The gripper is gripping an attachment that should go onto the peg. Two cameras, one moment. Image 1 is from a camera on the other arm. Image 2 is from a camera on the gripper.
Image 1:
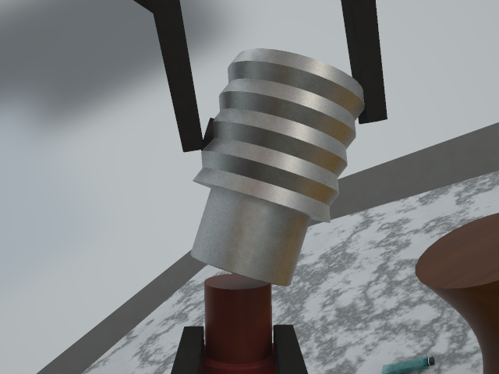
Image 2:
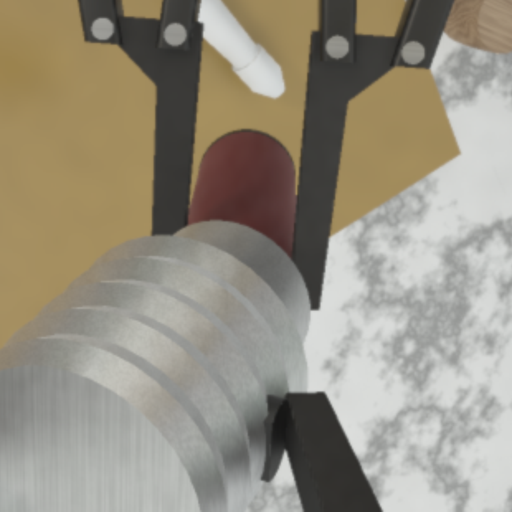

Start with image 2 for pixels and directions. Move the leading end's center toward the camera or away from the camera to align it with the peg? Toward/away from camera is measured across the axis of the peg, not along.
Away
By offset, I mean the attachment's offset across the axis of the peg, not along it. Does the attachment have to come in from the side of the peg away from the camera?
No
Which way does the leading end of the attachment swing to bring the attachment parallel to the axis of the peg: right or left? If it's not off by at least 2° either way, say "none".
Left
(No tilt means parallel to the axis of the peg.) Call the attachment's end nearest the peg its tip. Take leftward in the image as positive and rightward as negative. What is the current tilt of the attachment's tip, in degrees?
-18°
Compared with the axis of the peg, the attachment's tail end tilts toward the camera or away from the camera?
Away
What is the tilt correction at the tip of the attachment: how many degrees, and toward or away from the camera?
7° away from the camera
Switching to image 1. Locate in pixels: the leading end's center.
(240, 269)
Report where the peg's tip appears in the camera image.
(237, 280)
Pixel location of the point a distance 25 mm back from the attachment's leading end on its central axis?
(264, 192)
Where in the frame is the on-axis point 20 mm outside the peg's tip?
(237, 220)
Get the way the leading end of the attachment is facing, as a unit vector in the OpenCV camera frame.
[-0.29, 0.95, -0.06]
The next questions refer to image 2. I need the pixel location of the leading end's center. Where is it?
(229, 298)
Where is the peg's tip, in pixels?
(230, 339)
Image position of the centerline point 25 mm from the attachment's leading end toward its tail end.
(176, 363)
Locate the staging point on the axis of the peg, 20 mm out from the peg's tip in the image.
(225, 387)
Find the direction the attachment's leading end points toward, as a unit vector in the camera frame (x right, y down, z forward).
[0.42, -0.30, 0.86]
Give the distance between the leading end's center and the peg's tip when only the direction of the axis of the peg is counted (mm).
6.1
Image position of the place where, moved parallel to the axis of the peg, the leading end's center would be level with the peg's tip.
(230, 286)
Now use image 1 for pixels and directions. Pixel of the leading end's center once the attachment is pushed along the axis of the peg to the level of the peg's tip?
(240, 289)
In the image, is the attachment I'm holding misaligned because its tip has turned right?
No
